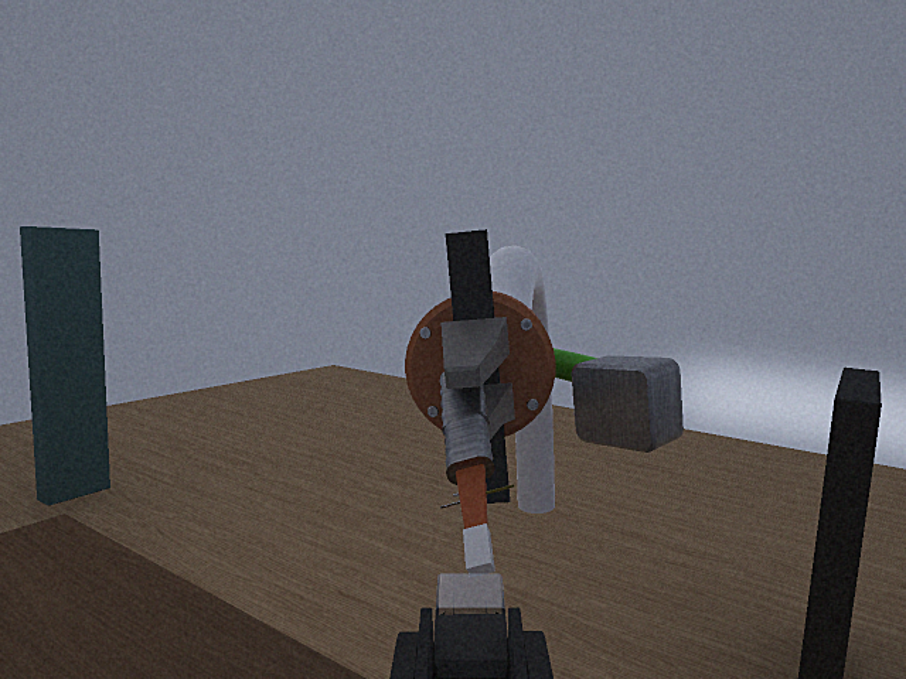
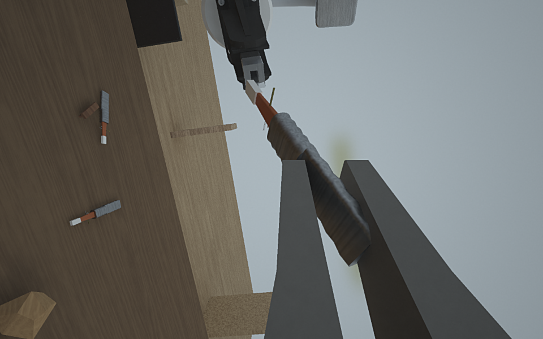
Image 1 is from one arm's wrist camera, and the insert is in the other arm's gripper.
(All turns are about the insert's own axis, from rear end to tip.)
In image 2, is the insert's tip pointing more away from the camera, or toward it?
Away

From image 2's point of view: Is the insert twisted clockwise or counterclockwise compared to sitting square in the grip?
Clockwise

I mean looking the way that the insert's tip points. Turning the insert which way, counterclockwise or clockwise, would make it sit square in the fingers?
Counterclockwise
